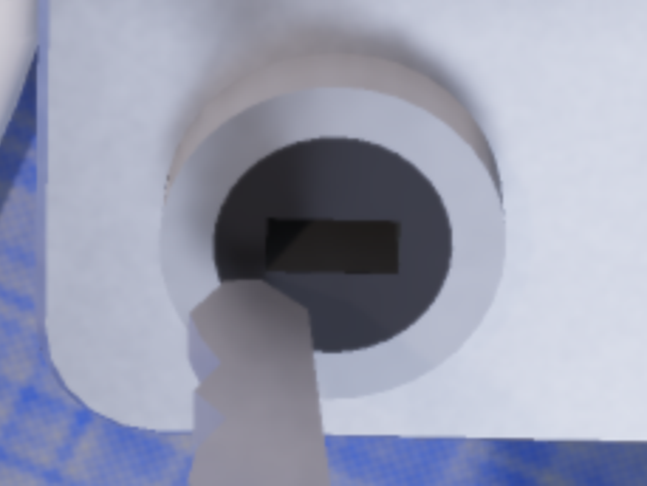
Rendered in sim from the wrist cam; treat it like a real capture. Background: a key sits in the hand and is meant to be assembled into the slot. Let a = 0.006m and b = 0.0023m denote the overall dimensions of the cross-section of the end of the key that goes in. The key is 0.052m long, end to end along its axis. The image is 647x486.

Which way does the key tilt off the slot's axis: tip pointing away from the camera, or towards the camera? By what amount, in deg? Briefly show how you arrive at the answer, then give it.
If it were straight, the key would be seen about 35° from end-on
It's seen about 28° from end-on
Its tail end leans 35 - 28 = 7° towards the camera, so its tip points away from the camera
Final answer: Away, 7°
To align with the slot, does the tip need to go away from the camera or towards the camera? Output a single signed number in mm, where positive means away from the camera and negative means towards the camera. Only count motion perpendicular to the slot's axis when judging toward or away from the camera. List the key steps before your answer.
Tip at [242, 302], slot at [333, 245]
Gap along the axis ≈ 1.8 mm
Pushed straight in, it lands at [244, 280]
Its miss has a component of 38.0 px away from the camera
Scale that way ≈ 17.94 px/mm
Offset = 38.0 / 17.94 = 2.1 mm
Final answer: -2.1
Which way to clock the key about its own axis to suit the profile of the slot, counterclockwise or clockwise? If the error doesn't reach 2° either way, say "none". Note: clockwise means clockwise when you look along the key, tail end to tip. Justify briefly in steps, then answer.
Across its tip, its midline runs from [224, 302] to [260, 302]
Matched to the slot, that would run from [224, 302] to [260, 302]
So it's rolled about 0°
Final answer: none
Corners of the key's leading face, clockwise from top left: [224, 280], [261, 279], [259, 324], [223, 325]
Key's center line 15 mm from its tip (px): [254, 482]
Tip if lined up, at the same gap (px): [332, 267]
